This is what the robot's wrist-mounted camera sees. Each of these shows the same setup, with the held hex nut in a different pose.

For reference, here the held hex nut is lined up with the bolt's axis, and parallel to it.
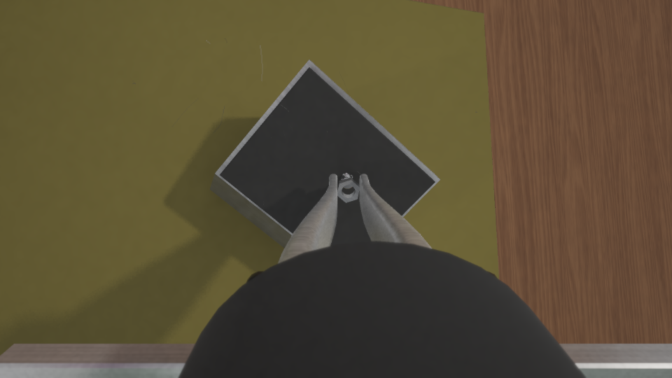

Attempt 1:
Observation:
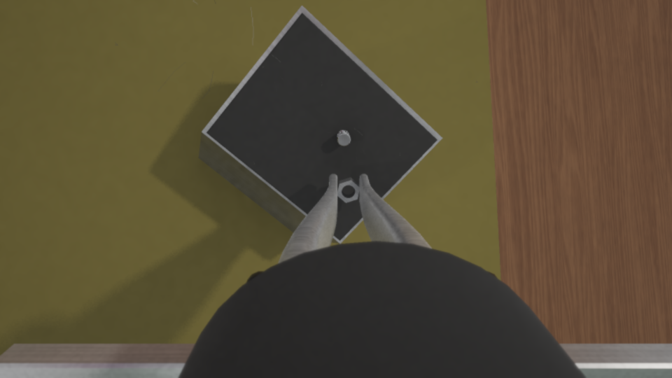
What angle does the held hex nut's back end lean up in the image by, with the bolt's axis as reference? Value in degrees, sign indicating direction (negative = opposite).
0

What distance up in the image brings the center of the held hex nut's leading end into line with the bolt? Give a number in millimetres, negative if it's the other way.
23

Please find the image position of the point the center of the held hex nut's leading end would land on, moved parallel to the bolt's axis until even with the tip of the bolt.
(347, 187)

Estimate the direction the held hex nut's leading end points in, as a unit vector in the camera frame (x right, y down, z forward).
[-0.01, -0.30, 0.95]
